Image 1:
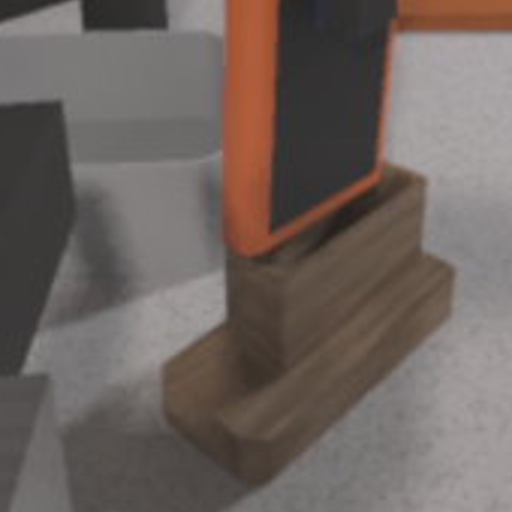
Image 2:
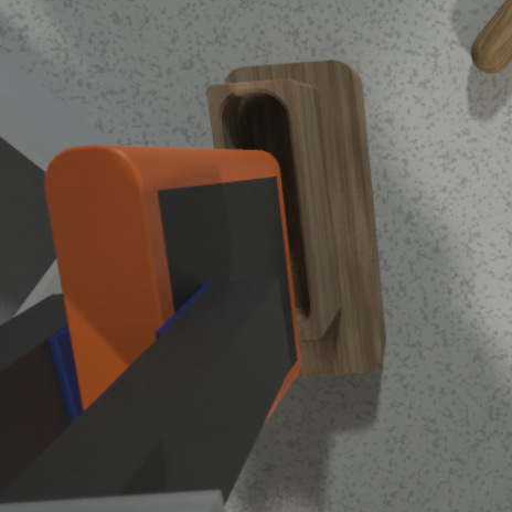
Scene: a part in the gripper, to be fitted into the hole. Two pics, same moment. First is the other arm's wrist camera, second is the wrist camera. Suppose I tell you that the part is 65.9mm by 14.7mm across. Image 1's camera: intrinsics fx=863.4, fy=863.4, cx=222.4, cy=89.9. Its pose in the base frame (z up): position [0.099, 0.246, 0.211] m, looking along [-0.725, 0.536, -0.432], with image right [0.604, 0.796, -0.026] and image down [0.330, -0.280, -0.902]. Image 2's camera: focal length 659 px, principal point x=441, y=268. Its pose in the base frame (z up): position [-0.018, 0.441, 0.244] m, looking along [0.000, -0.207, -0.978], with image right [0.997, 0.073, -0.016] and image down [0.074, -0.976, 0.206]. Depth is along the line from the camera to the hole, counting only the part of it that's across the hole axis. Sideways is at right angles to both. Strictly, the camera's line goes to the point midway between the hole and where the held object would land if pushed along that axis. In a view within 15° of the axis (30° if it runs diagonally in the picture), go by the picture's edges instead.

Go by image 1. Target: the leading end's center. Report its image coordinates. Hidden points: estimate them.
x=305, y=206
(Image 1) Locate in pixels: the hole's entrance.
x=331, y=209
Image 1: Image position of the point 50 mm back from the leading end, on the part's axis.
x=314, y=56
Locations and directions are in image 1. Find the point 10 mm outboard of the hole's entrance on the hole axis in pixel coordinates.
x=332, y=183
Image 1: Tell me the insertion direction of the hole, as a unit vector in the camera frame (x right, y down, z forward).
[0.03, 0.90, 0.43]
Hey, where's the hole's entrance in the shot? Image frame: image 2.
x=266, y=217
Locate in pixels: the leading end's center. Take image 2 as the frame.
x=265, y=269
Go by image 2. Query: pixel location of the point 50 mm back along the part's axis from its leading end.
x=201, y=310
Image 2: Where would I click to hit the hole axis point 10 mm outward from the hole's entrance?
x=256, y=222
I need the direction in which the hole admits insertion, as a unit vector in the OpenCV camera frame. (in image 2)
[0.02, -0.21, 0.98]
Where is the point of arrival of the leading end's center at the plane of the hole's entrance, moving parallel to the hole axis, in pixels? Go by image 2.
x=272, y=263
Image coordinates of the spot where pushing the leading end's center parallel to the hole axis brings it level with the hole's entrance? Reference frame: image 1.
x=305, y=227
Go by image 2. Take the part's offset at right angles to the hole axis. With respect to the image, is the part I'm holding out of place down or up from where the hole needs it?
down
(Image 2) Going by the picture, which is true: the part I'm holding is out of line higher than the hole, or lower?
lower
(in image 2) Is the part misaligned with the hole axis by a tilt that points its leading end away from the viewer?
yes
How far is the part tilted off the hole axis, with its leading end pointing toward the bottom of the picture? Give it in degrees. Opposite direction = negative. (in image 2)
2
